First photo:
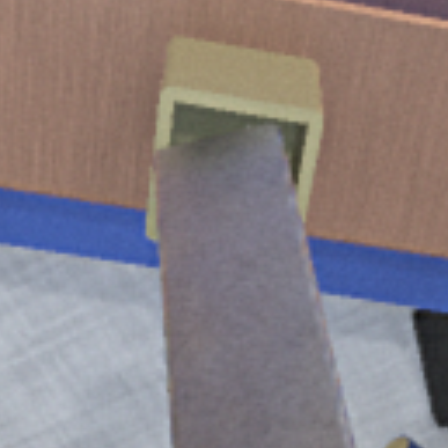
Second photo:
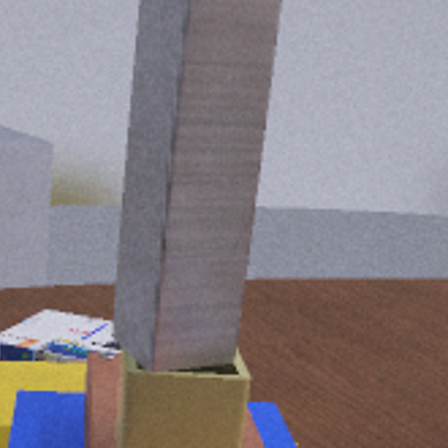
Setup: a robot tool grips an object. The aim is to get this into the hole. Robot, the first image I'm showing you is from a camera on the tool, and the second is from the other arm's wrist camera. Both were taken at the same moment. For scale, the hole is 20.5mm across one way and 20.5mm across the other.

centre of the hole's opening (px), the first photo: (232, 177)
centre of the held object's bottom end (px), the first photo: (229, 196)
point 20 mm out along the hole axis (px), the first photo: (229, 234)
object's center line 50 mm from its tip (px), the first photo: (255, 365)
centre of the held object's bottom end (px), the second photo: (172, 348)
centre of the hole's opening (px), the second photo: (183, 355)
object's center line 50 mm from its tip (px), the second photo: (197, 110)
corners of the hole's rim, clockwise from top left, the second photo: (132, 338), (225, 343), (239, 375), (137, 369)
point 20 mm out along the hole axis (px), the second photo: (193, 262)
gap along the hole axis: 1.4 mm
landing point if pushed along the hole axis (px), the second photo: (171, 355)
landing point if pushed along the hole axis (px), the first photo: (229, 193)
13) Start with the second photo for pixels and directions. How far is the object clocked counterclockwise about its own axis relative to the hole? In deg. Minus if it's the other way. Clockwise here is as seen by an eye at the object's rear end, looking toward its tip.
21
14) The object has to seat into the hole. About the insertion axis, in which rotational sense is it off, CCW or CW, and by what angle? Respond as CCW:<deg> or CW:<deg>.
CCW:21
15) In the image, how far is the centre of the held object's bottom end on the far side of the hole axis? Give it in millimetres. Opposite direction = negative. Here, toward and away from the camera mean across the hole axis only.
-0.3
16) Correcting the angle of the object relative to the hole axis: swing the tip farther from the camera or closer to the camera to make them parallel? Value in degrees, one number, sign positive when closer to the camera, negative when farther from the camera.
5
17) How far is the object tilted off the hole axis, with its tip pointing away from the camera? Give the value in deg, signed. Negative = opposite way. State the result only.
5
